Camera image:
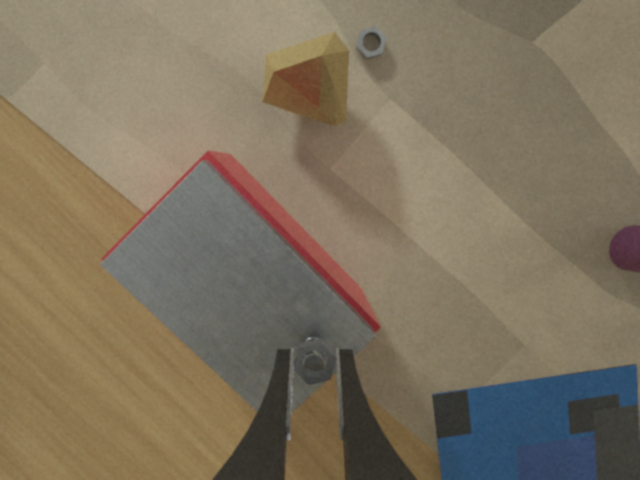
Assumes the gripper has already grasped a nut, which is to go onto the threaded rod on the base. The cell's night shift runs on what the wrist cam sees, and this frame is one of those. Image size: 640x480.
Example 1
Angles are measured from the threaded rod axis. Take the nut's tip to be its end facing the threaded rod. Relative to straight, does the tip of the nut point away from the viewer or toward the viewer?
away
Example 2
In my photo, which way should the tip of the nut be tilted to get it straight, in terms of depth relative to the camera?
Toward the camera
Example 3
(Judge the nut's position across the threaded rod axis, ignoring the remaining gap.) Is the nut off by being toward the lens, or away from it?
Toward the lens, 3.2 mm.
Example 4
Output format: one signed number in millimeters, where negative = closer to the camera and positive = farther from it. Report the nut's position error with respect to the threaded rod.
-3.2
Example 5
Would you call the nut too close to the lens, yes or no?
Yes
